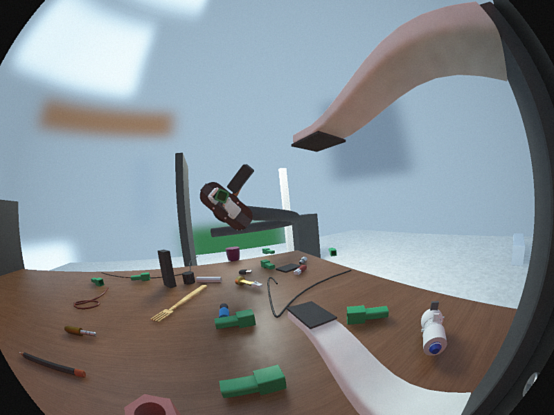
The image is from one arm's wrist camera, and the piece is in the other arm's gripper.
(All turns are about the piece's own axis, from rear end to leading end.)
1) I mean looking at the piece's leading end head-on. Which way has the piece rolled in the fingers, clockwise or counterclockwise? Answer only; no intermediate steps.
Counterclockwise
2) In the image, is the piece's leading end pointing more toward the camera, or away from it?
Toward
